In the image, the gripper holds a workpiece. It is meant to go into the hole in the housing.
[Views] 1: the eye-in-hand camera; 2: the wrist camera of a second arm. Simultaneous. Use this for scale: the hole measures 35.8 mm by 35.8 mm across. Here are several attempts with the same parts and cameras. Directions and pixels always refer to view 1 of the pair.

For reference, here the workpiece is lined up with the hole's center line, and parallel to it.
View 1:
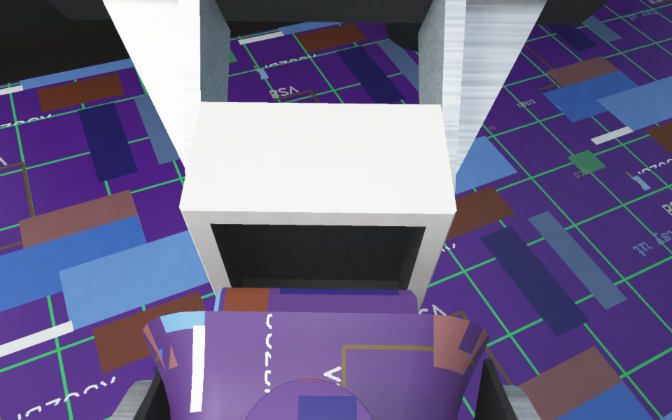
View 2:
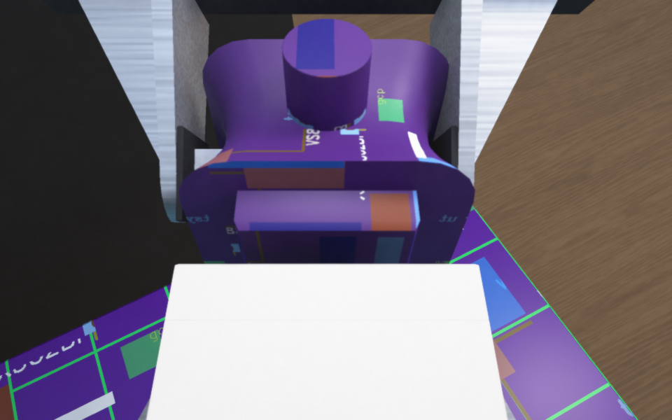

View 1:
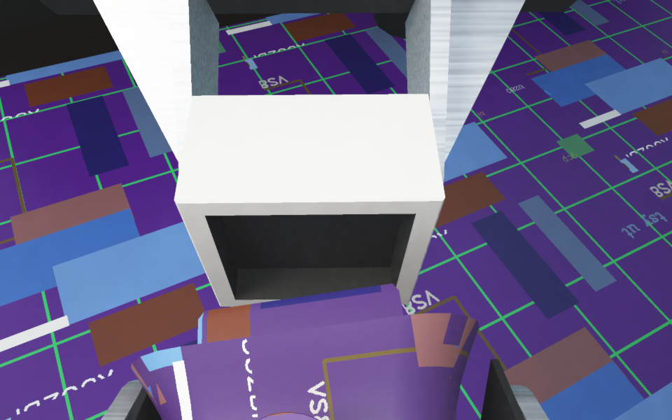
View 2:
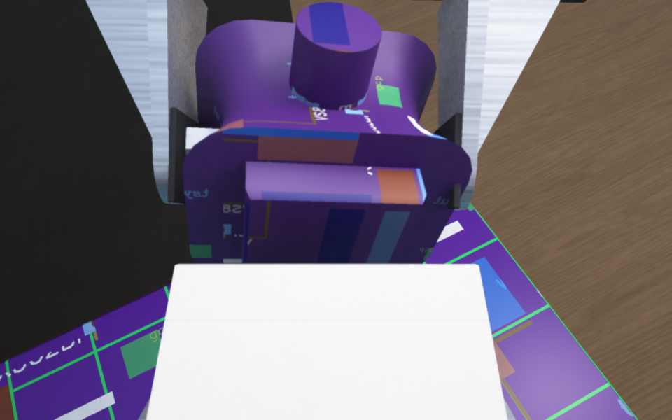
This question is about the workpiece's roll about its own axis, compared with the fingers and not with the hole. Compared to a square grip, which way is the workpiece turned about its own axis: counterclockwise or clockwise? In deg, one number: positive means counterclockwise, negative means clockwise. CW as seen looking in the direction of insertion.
8.4
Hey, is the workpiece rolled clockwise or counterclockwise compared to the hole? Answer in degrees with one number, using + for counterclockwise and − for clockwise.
8.7
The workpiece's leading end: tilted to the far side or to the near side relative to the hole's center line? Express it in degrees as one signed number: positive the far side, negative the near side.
-3.7
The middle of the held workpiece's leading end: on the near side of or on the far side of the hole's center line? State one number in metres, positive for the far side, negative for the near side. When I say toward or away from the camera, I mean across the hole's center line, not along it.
-0.0022
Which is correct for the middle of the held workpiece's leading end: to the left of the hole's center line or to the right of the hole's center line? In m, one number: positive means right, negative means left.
0.0001
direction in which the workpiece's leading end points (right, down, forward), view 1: [-0.10, -0.87, 0.48]
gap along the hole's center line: 0.0134 m

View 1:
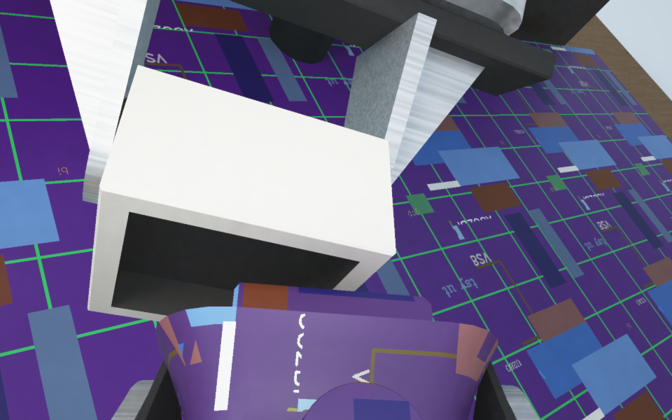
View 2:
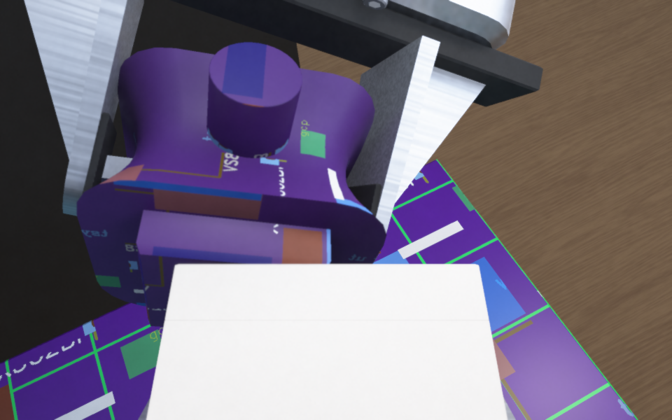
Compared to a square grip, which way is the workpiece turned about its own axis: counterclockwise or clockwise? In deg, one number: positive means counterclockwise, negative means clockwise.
-10.2
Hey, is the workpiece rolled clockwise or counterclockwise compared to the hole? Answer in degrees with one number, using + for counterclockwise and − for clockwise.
12.3
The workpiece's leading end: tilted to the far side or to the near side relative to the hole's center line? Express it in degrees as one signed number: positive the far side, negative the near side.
-0.3
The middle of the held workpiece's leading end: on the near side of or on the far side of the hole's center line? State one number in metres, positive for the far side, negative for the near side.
0.0049
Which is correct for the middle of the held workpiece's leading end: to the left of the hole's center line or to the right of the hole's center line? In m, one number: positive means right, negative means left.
0.0173
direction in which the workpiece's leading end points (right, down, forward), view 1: [0.00, -0.83, 0.55]
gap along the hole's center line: 0.0041 m

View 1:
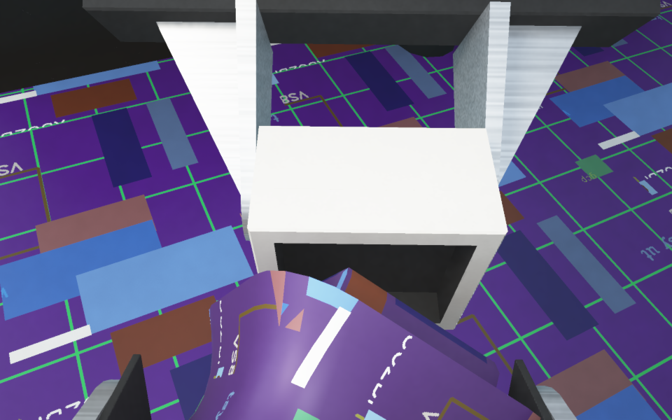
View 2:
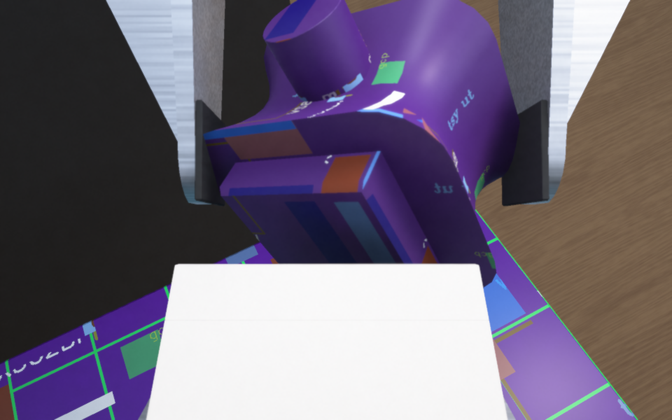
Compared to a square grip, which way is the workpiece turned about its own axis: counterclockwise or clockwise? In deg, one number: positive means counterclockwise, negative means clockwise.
-28.4
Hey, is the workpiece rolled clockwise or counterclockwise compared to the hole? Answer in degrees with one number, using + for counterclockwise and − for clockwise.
-28.5
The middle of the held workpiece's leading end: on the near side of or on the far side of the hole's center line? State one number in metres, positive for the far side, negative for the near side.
-0.0066
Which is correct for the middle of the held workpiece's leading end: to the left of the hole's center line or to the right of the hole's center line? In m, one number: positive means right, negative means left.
0.0011
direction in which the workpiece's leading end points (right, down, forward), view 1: [0.38, -0.77, 0.51]
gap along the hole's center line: 0.0114 m
